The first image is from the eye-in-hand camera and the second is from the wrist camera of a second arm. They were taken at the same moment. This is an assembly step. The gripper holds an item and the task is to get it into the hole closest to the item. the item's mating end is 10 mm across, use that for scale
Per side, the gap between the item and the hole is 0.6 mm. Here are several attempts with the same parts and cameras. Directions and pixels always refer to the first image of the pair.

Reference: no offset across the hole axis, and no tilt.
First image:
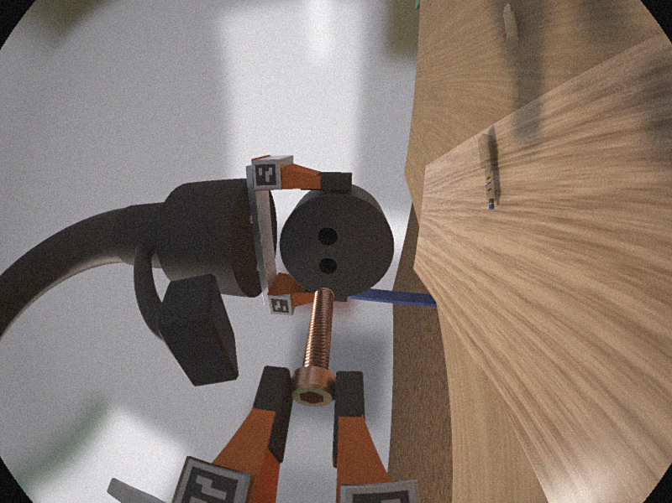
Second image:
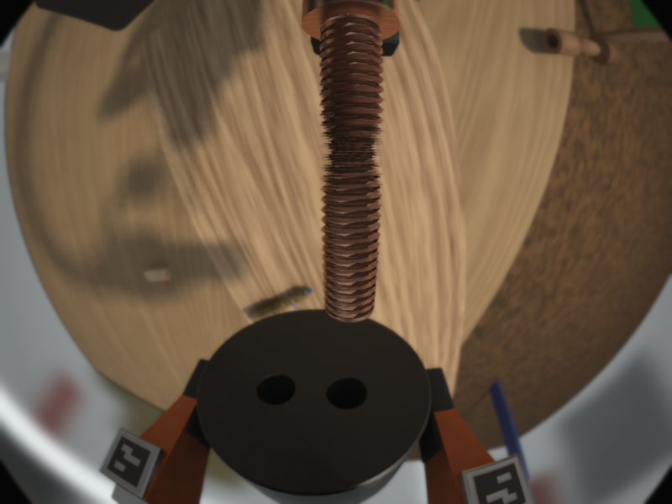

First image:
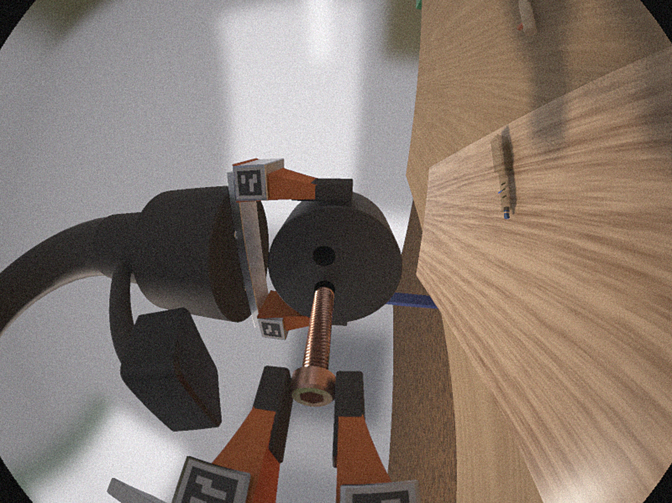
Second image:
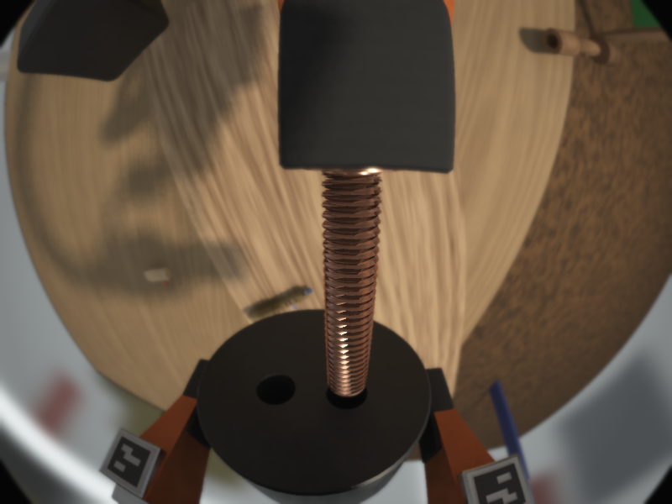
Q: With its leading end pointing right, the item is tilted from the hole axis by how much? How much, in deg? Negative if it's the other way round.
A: 0
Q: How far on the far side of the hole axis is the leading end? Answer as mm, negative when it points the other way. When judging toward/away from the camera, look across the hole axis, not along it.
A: 0.0
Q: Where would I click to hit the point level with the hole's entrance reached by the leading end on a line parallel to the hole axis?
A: x=325, y=289
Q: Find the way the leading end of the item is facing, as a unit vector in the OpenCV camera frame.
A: [0.03, -0.45, 0.89]

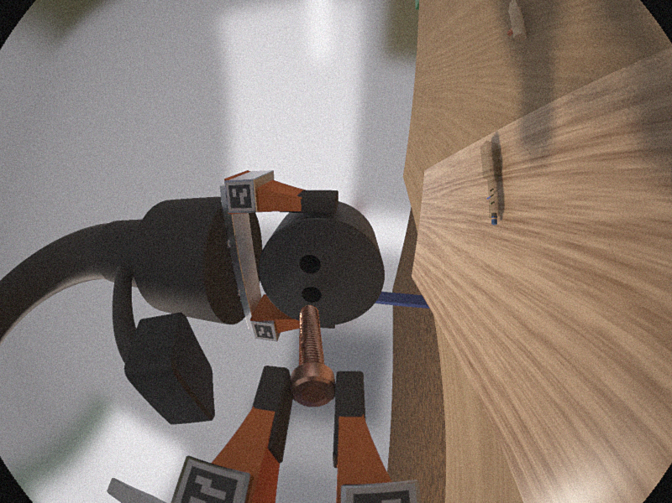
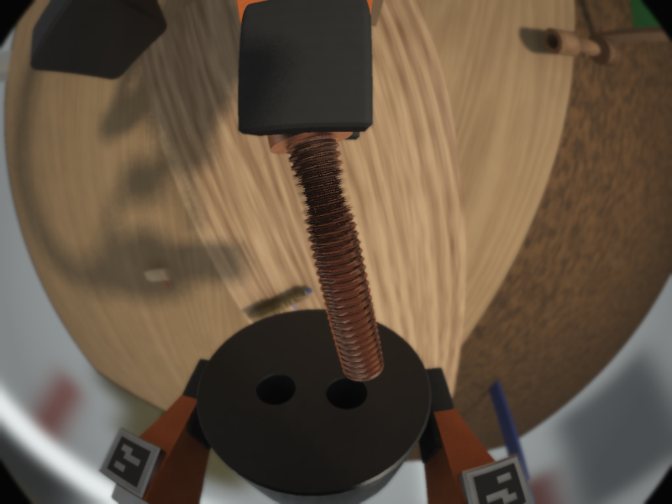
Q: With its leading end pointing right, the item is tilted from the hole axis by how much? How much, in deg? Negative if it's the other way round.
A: -6
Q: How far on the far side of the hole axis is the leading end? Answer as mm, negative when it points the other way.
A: 3.9
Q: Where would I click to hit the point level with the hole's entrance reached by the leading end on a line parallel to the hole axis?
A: x=311, y=300
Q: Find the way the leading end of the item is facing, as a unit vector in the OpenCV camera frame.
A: [-0.13, -0.24, 0.96]
